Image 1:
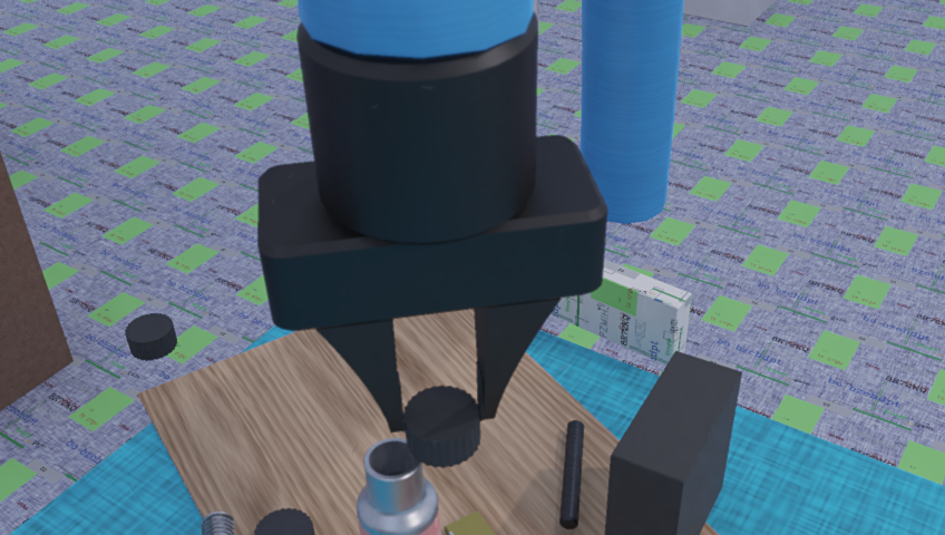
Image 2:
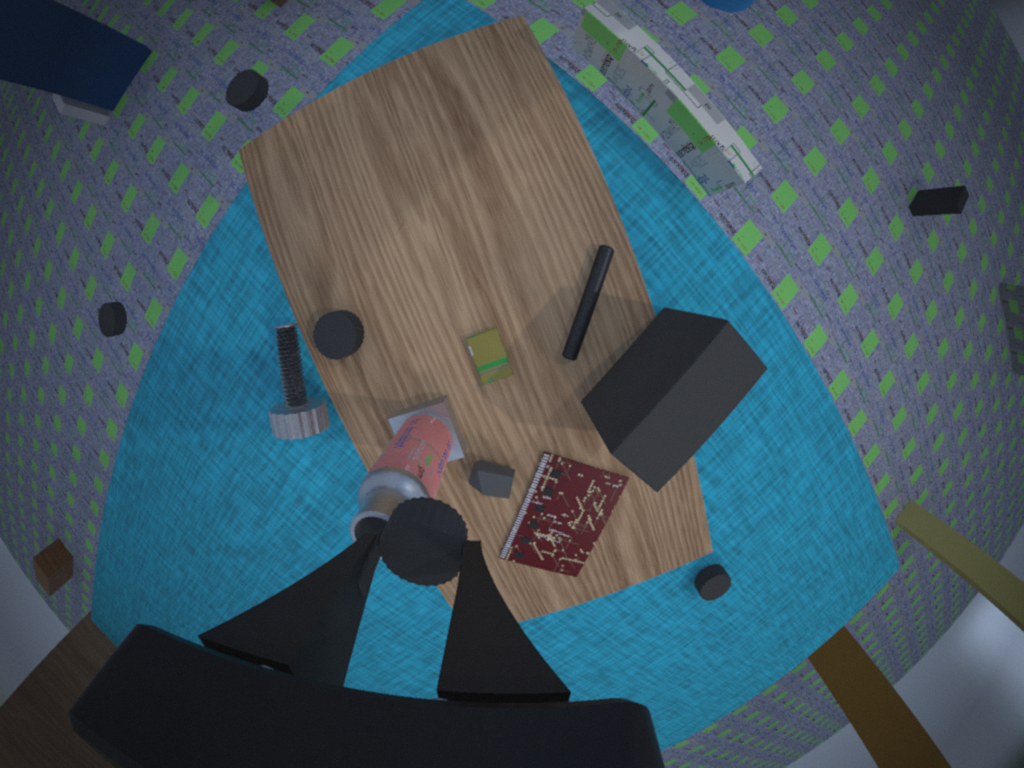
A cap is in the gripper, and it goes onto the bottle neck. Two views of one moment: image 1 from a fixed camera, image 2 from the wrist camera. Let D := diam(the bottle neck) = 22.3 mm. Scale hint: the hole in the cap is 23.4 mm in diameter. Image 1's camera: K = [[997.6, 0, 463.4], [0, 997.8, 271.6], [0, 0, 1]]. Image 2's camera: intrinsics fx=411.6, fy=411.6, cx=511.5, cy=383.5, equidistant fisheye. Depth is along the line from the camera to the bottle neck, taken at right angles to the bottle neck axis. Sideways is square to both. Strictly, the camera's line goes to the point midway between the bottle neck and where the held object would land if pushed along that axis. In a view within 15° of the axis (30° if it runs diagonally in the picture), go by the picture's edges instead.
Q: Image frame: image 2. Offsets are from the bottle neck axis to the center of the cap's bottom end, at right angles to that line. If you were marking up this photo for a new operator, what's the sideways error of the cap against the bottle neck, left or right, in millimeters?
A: Right, 16.6 mm
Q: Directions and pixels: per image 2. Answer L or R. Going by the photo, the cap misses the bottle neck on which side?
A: R
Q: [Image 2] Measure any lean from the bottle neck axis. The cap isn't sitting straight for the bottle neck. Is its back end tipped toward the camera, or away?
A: Away
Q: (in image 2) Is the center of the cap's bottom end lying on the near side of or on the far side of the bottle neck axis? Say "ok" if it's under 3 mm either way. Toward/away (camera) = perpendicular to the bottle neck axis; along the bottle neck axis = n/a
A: near side
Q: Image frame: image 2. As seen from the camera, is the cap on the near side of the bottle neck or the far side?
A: near
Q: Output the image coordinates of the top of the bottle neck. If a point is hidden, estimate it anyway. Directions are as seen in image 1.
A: (392, 458)
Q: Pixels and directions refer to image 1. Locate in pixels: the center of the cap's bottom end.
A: (443, 438)
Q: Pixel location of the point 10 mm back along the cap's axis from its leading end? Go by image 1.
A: (442, 421)
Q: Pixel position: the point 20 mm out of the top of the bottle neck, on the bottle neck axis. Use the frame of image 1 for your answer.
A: (388, 420)
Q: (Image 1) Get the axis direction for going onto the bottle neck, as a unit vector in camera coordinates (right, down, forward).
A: [0.03, 0.81, 0.59]
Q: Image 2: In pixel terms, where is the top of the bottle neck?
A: (376, 536)
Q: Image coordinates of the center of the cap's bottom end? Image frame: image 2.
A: (428, 530)
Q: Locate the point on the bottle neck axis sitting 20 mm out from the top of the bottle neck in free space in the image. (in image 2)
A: (361, 569)
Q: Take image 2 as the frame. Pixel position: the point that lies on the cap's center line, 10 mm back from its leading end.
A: (422, 547)
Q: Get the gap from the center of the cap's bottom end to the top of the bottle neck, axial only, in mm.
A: 0.9
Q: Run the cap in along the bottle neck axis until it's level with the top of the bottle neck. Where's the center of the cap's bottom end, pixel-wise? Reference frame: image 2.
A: (428, 528)
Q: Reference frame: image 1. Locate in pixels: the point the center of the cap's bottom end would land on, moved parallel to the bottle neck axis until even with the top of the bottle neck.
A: (443, 440)
